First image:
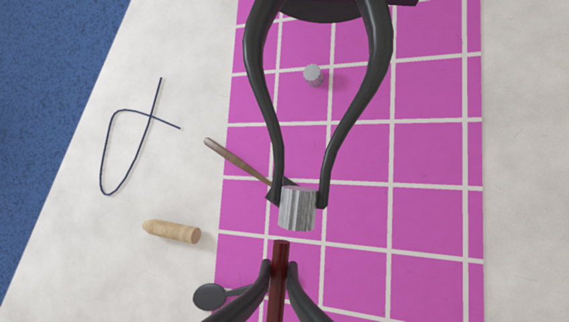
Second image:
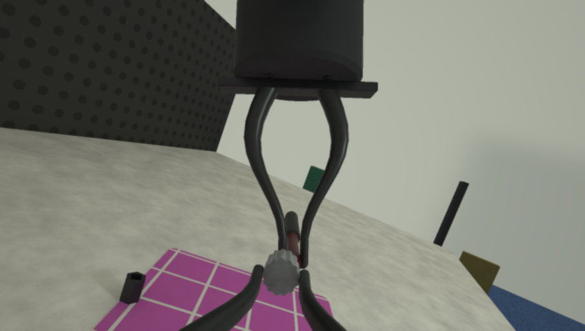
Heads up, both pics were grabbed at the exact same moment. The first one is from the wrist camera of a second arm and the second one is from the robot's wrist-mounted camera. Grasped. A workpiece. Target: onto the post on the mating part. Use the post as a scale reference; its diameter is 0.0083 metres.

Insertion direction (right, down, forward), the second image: [0.00, -0.04, 1.00]
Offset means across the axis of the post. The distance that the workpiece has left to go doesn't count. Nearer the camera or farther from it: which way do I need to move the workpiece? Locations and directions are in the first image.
Farther from it.
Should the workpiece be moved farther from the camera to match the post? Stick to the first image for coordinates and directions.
Yes
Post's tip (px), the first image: [281, 241]
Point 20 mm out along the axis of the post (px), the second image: [293, 281]
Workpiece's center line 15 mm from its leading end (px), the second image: [281, 274]
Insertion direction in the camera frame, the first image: [-0.09, 1.00, -0.02]
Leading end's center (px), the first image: [295, 226]
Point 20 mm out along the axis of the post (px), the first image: [285, 200]
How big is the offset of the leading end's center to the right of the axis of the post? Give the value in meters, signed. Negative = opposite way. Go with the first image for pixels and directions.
+0.0061
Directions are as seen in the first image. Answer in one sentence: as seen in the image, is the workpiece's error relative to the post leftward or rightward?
Its error is rightward.
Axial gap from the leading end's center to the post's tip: 0.0087 m
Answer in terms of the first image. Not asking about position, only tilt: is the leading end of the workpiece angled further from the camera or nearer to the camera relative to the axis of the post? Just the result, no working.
Further
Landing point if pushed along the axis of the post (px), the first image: [294, 244]
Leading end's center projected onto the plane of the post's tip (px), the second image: [282, 259]
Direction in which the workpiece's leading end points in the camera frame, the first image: [-0.11, 0.99, 0.05]
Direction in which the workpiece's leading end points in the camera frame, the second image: [0.01, 0.03, 1.00]
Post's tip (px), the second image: [293, 266]
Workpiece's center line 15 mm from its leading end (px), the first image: [299, 195]
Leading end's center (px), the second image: [282, 265]
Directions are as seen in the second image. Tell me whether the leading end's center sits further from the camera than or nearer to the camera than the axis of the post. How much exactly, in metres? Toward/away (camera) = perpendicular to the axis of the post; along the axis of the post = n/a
Nearer, 0.0036 m
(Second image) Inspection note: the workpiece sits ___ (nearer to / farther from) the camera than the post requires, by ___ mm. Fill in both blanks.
Nearer to, 3.6 mm
